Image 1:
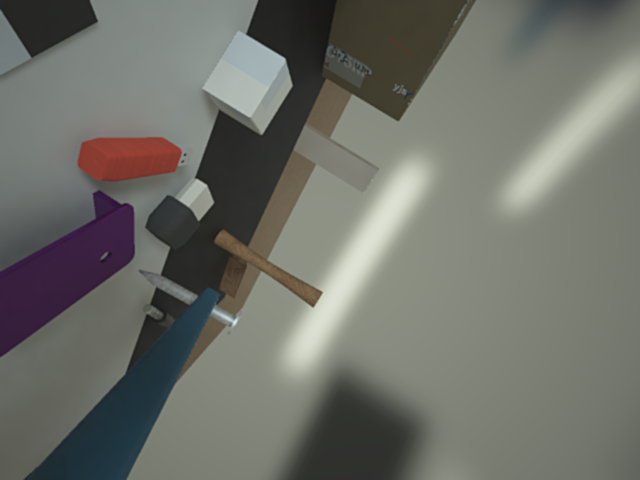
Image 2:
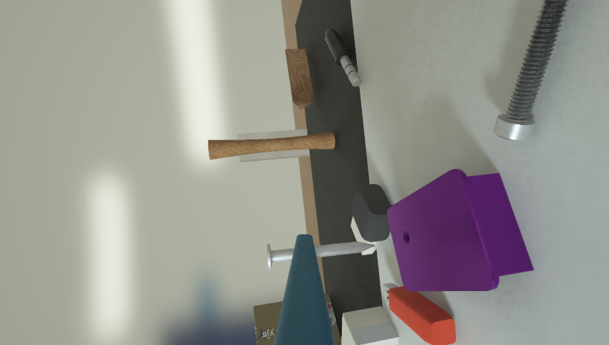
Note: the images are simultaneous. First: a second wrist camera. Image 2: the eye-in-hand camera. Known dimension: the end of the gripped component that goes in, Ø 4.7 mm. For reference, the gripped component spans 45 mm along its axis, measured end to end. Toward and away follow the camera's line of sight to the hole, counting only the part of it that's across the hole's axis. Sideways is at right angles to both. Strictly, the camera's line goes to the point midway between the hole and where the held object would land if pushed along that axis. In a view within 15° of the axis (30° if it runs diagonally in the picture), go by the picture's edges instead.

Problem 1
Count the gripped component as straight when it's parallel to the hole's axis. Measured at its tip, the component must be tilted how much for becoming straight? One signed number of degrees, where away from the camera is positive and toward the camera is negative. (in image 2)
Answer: +6°
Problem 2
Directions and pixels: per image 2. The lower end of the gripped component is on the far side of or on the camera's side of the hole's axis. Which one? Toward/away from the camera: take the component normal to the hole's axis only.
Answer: Far side
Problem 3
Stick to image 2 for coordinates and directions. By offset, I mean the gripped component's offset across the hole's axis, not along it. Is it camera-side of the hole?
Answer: No.
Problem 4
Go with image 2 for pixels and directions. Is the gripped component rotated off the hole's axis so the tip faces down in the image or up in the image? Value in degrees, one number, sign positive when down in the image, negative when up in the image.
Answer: 2
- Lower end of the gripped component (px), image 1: [138, 270]
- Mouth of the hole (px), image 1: [106, 257]
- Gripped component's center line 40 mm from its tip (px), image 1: [226, 317]
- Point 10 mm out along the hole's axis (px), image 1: [126, 270]
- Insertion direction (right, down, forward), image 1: [-0.85, -0.53, 0.05]
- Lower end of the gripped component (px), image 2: [374, 245]
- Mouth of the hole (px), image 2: [406, 237]
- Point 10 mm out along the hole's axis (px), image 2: [384, 240]
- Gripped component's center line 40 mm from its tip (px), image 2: [279, 255]
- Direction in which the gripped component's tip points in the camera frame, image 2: [0.99, -0.09, 0.08]
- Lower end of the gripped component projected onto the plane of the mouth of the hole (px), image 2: [404, 241]
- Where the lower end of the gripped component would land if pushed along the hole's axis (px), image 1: [111, 252]
